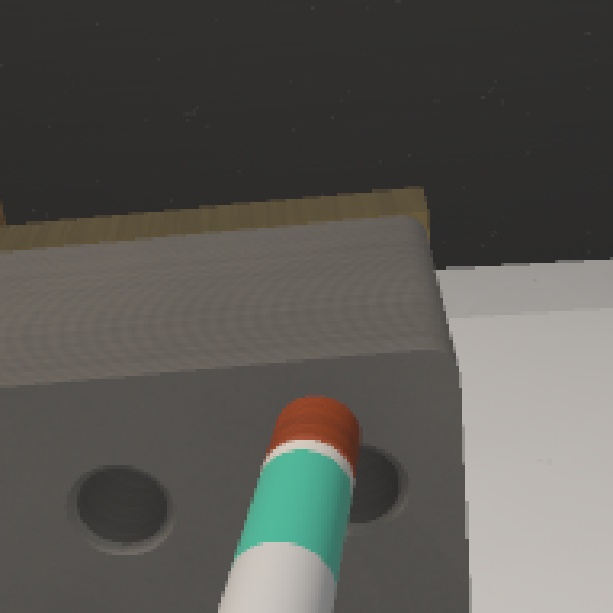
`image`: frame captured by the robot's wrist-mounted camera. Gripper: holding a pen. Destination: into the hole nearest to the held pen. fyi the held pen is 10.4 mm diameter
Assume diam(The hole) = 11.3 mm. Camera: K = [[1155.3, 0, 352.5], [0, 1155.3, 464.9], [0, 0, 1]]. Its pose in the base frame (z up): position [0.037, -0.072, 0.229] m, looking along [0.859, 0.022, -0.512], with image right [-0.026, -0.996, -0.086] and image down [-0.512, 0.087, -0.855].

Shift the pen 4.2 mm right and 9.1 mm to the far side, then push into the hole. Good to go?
Not yet. Tilt the pen's tail end 7 degrees right, pivoting on its leading end. Then make that move, and push it straight in.

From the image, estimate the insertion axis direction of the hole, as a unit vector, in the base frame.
[1.00, 0.00, 0.00]

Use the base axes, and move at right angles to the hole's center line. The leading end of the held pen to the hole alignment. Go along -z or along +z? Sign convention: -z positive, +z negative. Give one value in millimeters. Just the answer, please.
9.3

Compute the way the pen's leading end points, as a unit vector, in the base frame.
[0.99, -0.12, -0.01]

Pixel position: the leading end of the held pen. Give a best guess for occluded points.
(319, 430)

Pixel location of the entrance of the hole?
(355, 490)

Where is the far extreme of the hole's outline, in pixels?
(356, 528)

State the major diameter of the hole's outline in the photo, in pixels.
90

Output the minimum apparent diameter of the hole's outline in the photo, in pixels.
76

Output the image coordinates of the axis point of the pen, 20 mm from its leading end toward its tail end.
(297, 522)

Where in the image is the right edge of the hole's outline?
(400, 489)

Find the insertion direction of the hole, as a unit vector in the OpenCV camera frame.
[-0.03, -0.51, 0.86]

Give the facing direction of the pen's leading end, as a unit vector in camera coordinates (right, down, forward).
[0.09, -0.51, 0.86]

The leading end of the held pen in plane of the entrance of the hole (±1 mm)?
yes
